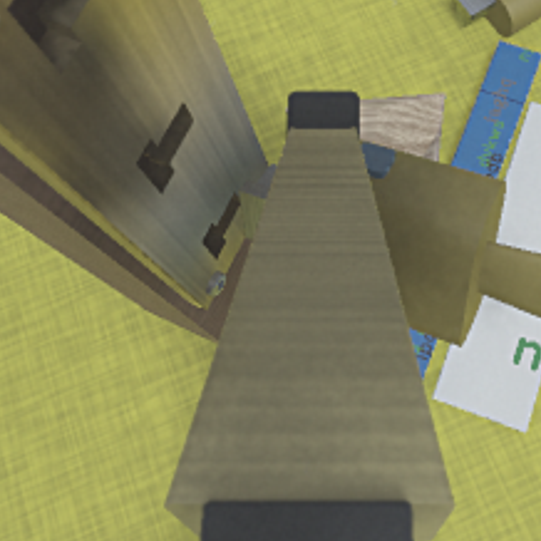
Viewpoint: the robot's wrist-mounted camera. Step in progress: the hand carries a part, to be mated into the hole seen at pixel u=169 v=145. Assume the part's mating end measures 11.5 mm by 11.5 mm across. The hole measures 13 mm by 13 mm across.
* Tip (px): (257, 193)
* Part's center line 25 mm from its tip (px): (386, 235)
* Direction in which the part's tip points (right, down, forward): [-0.91, -0.29, 0.30]
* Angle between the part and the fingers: 66 degrees
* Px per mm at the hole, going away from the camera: 2.8
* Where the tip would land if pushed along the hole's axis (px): (205, 172)
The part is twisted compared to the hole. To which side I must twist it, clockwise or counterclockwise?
Counterclockwise
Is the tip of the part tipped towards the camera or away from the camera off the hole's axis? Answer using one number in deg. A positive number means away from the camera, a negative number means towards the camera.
6
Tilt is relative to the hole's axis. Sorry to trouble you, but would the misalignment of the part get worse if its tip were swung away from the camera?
Yes
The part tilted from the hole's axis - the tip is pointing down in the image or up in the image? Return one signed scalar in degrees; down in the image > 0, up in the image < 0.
4
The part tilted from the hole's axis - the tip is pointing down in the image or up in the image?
Down
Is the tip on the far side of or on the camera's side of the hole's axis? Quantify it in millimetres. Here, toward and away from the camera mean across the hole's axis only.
18.2 mm to the far side
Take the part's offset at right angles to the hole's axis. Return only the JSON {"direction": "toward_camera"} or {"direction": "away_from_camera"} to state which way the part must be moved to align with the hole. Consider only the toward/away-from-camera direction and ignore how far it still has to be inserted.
{"direction": "toward_camera"}
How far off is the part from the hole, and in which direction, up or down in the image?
1.9 mm down
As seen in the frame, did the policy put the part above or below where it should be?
Below
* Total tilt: 7 degrees
